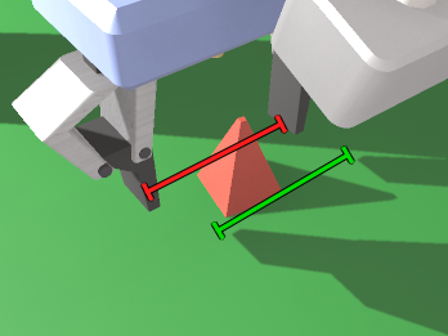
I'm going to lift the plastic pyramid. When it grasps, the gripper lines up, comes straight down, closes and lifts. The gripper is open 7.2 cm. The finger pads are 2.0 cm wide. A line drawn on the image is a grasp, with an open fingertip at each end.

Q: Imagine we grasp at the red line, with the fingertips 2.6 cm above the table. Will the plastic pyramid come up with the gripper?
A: Yes
